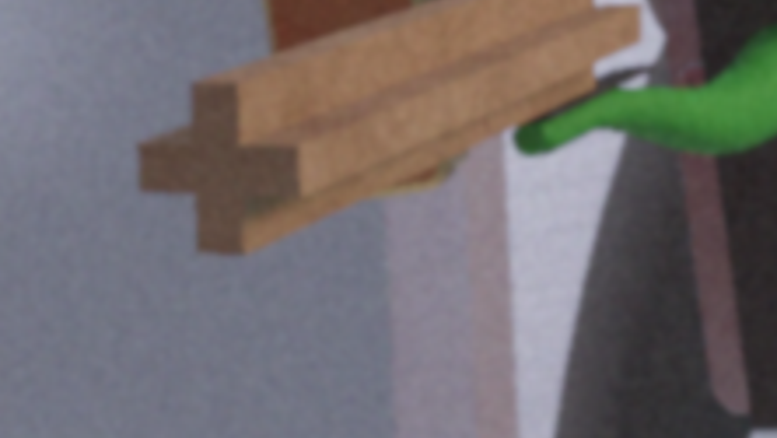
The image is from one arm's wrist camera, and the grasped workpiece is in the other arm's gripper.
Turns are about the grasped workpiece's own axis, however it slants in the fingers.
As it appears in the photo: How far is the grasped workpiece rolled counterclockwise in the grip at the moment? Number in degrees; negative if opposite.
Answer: -8
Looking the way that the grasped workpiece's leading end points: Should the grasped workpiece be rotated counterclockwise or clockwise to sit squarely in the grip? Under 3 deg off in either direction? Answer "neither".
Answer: Clockwise
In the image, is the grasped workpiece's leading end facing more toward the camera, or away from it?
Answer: Toward
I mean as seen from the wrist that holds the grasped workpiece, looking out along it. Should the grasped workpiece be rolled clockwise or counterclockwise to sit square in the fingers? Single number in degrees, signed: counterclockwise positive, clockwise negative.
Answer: -8
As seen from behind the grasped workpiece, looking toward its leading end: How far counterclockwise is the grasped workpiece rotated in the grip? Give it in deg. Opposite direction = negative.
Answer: +8
